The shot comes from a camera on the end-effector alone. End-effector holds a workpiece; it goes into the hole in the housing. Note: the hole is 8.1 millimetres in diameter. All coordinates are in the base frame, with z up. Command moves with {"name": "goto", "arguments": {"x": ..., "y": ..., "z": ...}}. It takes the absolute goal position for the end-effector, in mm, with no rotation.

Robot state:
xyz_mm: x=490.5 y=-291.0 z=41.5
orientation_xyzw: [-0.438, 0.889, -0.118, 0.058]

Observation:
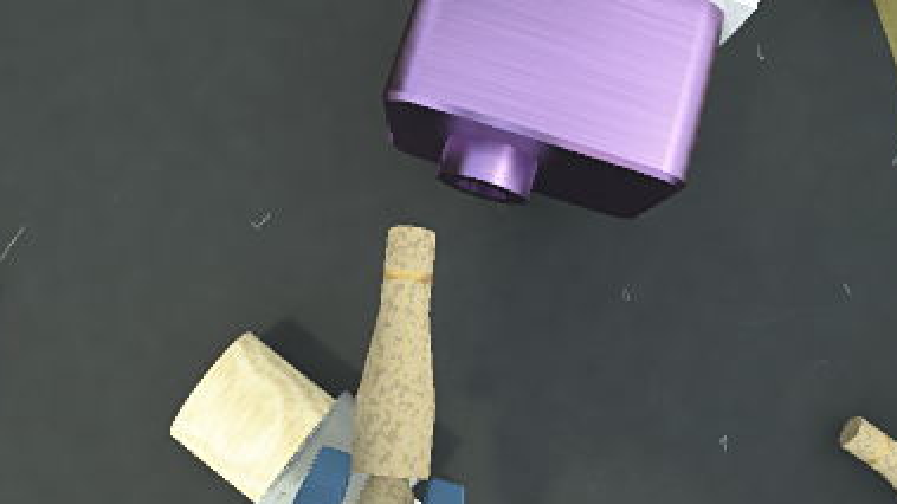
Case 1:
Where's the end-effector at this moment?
x=490.5 y=-291.0 z=41.5
